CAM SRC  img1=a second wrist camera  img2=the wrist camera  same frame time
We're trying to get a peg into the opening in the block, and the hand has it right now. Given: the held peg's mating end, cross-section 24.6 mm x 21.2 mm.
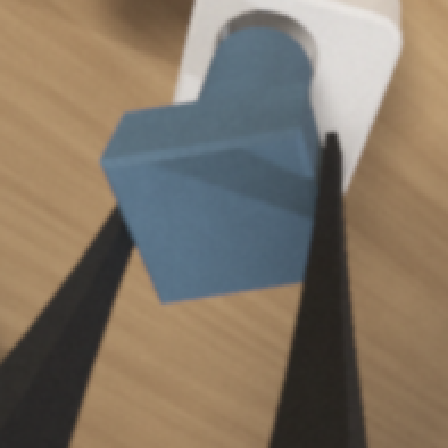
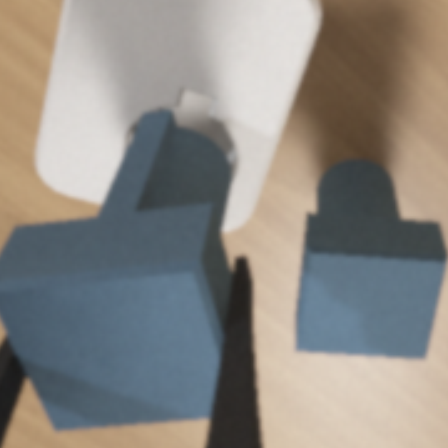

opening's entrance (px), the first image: (266, 55)
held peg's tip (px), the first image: (261, 71)
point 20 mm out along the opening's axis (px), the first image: (250, 112)
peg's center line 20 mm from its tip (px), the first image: (248, 129)
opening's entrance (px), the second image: (181, 157)
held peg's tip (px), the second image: (176, 173)
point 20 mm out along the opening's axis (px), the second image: (164, 217)
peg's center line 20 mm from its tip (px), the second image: (155, 243)
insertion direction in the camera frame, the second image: [0.00, -0.45, 0.89]
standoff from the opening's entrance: 0.0061 m
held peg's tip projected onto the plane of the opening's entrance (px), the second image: (181, 157)
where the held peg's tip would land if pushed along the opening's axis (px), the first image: (266, 55)

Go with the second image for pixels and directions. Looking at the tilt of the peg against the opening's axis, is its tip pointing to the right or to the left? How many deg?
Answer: 1.5° right

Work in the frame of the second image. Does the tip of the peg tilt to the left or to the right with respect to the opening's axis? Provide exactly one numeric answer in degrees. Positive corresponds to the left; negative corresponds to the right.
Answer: -1.5

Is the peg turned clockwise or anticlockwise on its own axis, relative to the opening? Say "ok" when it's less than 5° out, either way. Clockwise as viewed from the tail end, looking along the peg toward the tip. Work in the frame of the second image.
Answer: anticlockwise

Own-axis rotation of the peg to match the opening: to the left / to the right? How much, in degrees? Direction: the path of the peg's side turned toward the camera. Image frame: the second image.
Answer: 27.3° right

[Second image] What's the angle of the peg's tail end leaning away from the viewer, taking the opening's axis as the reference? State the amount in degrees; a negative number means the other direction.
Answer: 2.7
